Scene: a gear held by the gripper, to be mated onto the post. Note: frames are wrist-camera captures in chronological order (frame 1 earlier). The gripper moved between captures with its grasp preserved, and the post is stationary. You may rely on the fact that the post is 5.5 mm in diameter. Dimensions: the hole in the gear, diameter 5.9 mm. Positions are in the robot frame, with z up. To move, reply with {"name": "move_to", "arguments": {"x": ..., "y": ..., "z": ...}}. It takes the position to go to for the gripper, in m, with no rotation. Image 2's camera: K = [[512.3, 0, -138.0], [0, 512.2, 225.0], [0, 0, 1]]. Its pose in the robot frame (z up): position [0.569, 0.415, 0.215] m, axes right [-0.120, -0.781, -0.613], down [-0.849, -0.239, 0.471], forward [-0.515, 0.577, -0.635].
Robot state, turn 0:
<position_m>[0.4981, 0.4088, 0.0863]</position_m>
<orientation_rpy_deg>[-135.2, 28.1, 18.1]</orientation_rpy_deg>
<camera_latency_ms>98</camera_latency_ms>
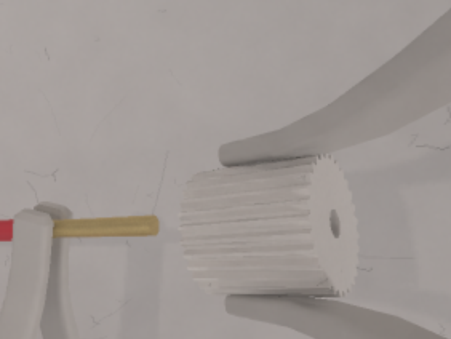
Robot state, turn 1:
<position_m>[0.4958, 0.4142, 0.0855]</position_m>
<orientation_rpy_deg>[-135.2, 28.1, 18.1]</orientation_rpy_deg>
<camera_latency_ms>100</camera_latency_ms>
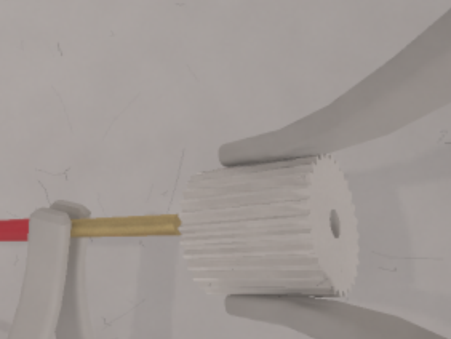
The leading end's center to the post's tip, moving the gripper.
{"name": "move_to", "arguments": {"x": 0.4941, "y": 0.4211, "z": 0.0819}}

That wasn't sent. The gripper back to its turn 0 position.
{"name": "move_to", "arguments": {"x": 0.4981, "y": 0.4088, "z": 0.0863}}
